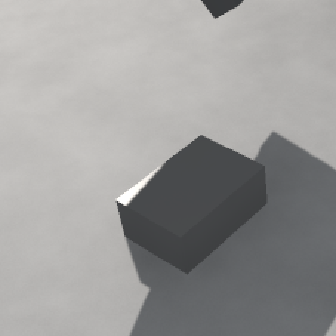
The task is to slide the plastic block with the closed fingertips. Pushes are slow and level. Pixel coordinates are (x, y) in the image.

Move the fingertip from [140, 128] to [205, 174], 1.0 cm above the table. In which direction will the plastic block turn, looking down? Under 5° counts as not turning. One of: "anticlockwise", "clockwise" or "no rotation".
clockwise
